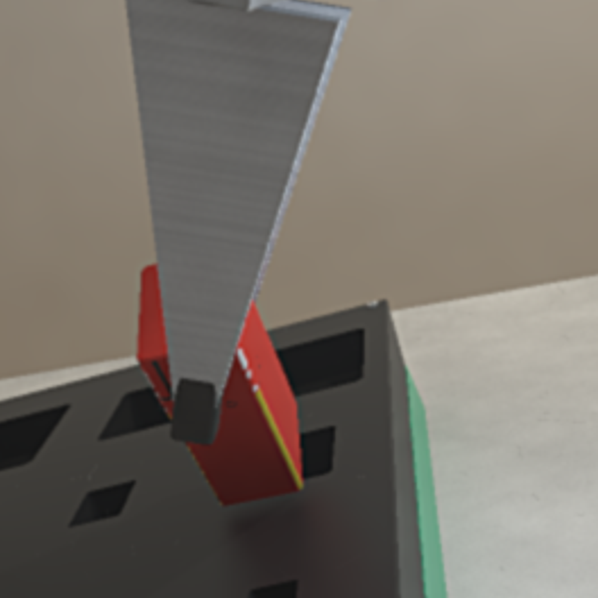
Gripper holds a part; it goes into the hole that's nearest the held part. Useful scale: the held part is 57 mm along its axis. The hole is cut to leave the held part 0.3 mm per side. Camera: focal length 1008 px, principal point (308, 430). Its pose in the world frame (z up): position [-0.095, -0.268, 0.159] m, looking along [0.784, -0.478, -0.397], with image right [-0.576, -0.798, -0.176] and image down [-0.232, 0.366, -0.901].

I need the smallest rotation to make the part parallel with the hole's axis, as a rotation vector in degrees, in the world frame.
[16, 23, -3]
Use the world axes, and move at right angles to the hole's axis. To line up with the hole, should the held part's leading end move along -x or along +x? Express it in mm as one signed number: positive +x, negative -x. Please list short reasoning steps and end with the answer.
Move right ≈ 8.5 mm, along [-0.44, -0.89, 0.11]
Move farther from the camera ≈ 9.1 mm, along [0.89, -0.45, -0.02]
x: 8.5 × -0.44 + 9.1 × 0.89 = 4.4 mm
Final answer: 4.4
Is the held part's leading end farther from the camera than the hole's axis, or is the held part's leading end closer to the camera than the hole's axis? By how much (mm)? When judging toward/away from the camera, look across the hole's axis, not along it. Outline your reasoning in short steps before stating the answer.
Tip at (259, 453), hole at (294, 457)
Gap along the axis ≈ 8.2 mm
Pushed straight in, it lands at (268, 480)
Its miss has a component of 13.9 px closer to the camera
Scale that way ≈ 1.52 px/mm
Offset = 13.9 / 1.52 = 9.1 mm
Final answer: 9.1 mm closer
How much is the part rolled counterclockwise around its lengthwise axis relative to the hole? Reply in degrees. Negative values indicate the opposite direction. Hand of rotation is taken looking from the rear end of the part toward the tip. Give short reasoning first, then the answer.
Across its tip, its midline runs from (221, 460) to (297, 445)
Matched to the hole, that would run from (221, 461) to (297, 445)
So it's rolled about 0°
Final answer: 0
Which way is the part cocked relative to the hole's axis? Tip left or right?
right
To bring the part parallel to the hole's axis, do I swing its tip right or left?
left
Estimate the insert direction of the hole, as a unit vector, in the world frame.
[-0.07, -0.08, -0.99]
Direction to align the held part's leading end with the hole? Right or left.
right
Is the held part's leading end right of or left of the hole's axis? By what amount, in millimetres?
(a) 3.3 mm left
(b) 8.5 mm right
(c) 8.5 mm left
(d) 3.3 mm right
c
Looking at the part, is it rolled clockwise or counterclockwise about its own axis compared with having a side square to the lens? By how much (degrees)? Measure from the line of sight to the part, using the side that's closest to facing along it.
18° clockwise
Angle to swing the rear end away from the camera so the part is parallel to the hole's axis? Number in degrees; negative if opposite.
28
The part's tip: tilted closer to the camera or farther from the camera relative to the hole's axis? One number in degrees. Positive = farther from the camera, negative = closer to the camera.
28
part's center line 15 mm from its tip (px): (242, 418)
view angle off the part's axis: 40°
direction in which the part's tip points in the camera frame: [0.24, 0.59, 0.77]
